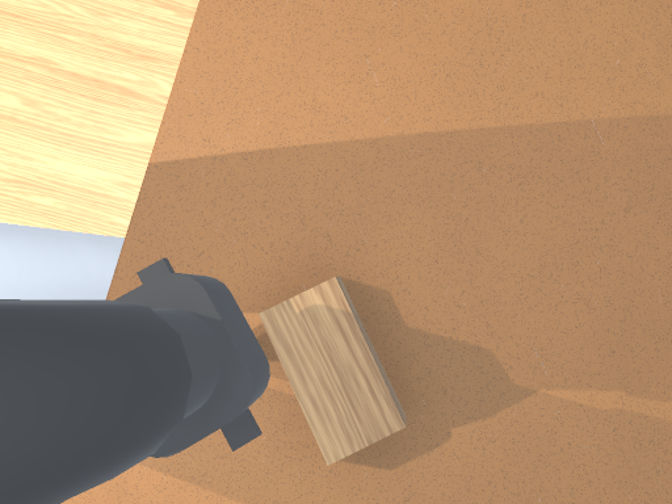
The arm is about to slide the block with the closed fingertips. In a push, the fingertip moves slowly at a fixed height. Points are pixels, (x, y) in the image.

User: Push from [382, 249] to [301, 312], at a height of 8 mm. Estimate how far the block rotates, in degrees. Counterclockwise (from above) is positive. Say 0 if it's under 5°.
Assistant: 33

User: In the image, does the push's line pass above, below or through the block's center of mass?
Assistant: Above it

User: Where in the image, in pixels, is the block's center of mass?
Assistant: [334, 366]

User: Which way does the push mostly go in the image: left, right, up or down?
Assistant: left
